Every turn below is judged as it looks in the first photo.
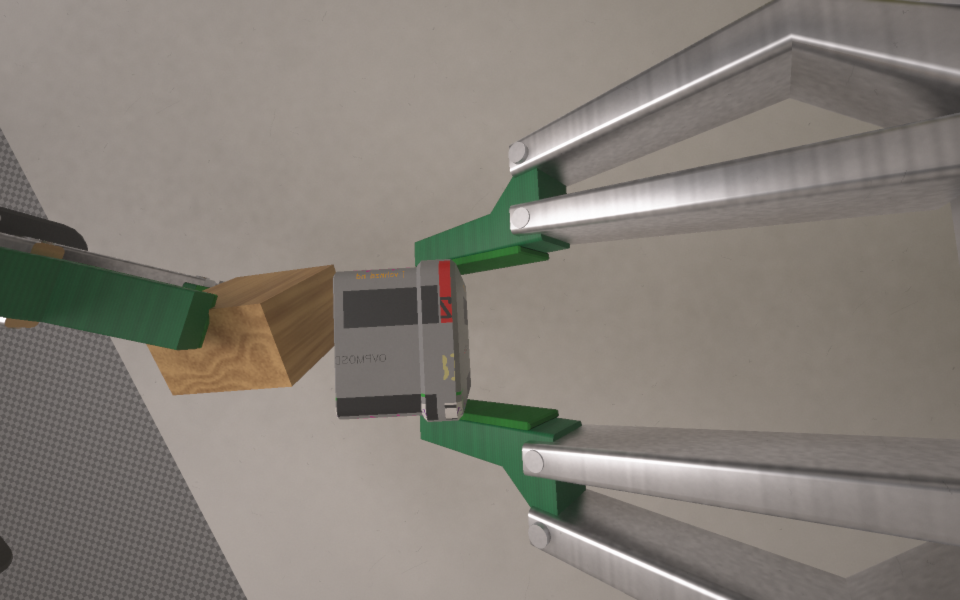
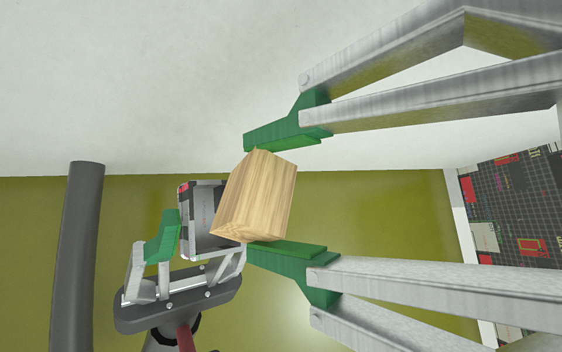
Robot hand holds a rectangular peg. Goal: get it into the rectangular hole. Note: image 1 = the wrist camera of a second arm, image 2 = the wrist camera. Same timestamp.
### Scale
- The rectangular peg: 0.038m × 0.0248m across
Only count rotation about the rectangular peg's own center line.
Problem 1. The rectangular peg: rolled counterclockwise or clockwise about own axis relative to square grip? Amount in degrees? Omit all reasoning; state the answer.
Counterclockwise, 24 degrees
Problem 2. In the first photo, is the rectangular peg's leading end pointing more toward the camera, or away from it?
Toward
